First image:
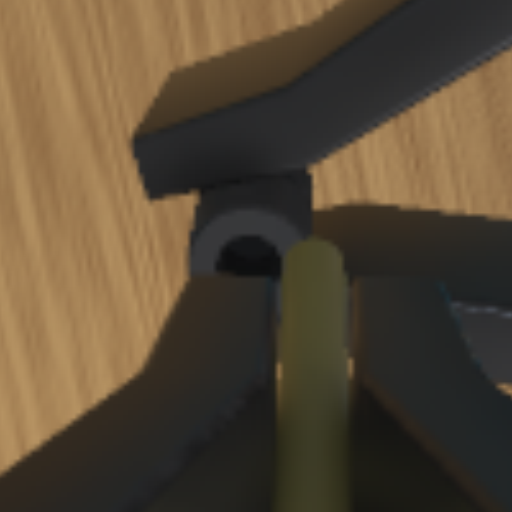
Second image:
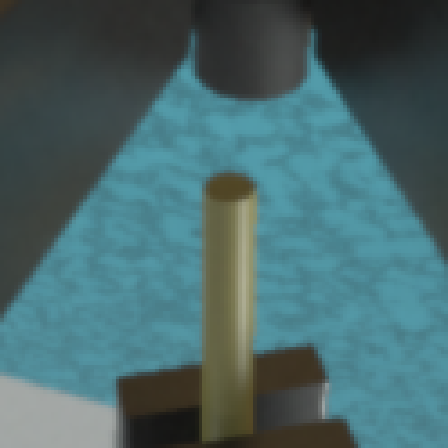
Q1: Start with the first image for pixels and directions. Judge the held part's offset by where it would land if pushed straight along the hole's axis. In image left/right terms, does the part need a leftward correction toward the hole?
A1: Yes
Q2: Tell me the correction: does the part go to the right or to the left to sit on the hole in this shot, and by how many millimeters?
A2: To the left, 6 millimeters
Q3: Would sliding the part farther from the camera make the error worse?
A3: No
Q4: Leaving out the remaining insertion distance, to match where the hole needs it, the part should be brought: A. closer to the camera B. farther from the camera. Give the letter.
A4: B
